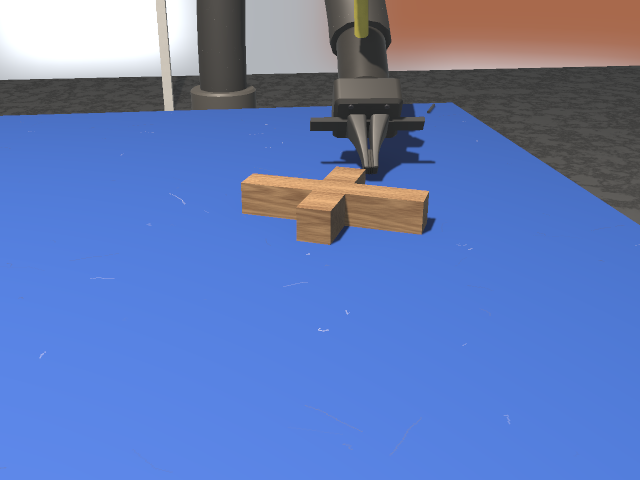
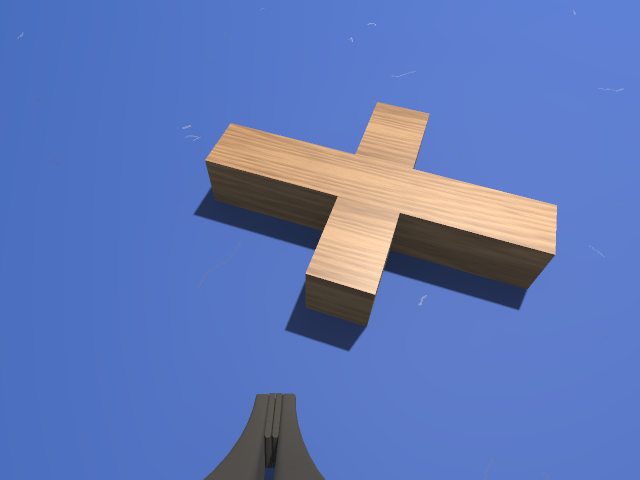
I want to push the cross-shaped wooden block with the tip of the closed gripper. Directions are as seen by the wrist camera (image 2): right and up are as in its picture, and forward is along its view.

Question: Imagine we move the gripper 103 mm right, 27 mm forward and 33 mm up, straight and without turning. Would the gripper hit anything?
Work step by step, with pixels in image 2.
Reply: Path of the gripper's tip: [276, 407] to [543, 298]
Height above the table: 12 mm to 12 mm
Nothing is in the way.
Answer: No

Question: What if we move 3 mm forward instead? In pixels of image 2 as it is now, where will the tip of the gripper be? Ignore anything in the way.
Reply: [277, 403]
